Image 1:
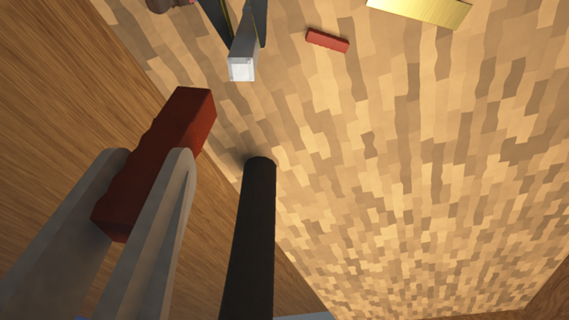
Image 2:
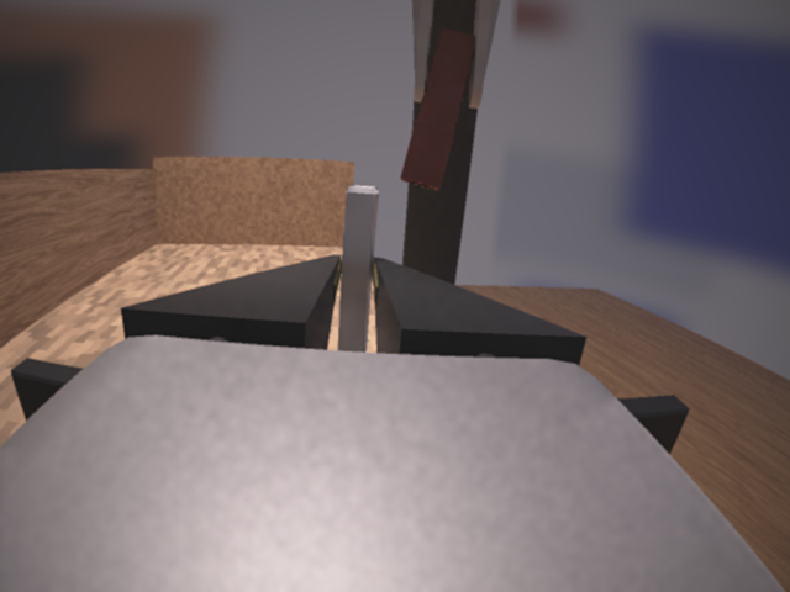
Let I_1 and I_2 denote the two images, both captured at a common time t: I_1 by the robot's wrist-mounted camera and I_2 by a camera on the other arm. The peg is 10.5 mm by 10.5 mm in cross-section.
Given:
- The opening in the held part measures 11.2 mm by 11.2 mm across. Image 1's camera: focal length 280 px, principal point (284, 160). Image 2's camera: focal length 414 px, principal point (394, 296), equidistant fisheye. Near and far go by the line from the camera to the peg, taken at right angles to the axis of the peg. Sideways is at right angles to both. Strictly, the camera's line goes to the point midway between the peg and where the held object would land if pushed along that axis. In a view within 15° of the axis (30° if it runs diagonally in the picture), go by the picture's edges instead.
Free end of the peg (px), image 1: (240, 71)
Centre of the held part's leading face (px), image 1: (198, 101)
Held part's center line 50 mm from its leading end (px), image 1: (143, 196)
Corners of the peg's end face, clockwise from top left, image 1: (228, 61), (250, 61), (252, 81), (231, 81)
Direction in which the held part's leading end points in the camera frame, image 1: [0.15, -0.75, 0.64]
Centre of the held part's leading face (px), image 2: (419, 184)
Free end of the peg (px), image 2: (363, 186)
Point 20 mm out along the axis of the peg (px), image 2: (368, 131)
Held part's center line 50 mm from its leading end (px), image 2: (451, 67)
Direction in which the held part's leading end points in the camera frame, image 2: [-0.25, 0.94, 0.21]
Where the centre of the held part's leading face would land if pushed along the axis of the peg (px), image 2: (419, 189)
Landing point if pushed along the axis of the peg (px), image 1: (199, 99)
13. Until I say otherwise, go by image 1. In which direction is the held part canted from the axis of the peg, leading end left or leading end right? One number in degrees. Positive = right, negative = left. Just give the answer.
5
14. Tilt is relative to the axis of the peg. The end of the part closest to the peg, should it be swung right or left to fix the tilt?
It should be swung left.
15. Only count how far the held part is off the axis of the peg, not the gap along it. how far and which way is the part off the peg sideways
12.4 mm left
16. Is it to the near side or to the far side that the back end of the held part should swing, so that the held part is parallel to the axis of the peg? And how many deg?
Near side, 10°
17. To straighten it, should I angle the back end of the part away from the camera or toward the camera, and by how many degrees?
Toward the camera, 10 degrees
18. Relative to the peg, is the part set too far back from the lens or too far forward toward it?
Too far back from the lens, 20.1 mm.
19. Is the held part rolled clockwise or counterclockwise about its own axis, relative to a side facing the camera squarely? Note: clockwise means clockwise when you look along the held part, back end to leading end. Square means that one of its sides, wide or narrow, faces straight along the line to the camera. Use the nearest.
Counterclockwise
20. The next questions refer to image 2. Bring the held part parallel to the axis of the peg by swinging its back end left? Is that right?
Yes
